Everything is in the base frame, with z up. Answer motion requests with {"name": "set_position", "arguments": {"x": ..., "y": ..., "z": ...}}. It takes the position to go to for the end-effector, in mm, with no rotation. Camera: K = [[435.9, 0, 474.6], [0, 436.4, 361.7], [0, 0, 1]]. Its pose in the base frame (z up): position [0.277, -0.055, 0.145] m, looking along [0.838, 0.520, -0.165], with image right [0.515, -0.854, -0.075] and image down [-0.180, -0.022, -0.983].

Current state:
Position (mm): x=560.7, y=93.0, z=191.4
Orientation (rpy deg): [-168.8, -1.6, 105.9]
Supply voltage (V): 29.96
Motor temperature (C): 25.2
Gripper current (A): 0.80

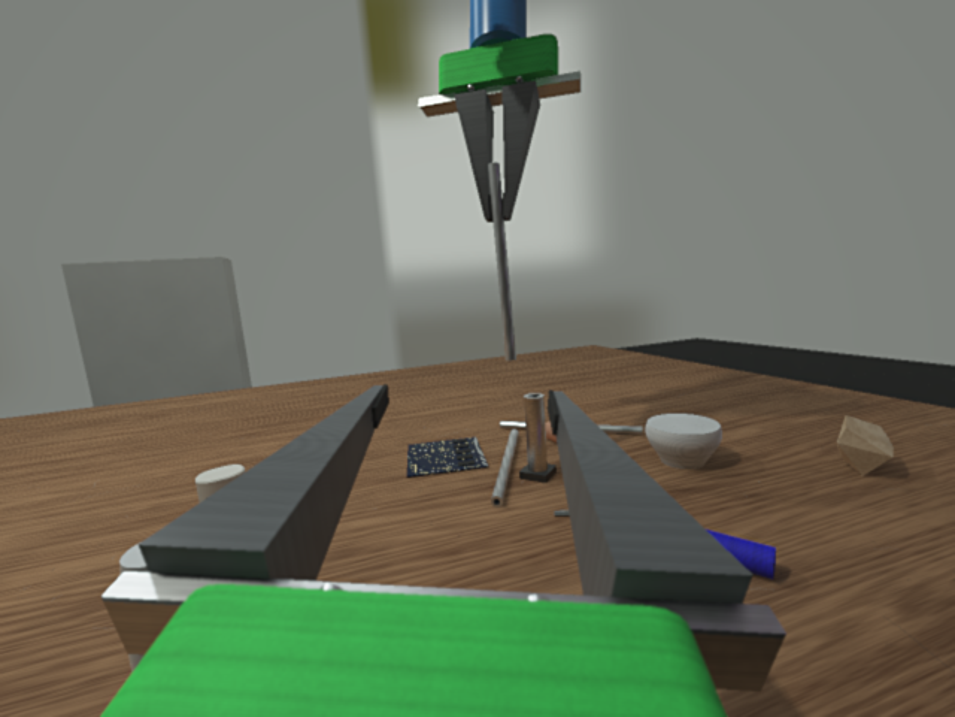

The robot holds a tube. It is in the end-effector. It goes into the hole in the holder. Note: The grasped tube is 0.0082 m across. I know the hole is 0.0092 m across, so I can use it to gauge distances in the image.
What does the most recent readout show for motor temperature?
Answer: 25.2 C
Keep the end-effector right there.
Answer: {"name": "set_position", "arguments": {"x": 560.7, "y": 93.0, "z": 191.4}}
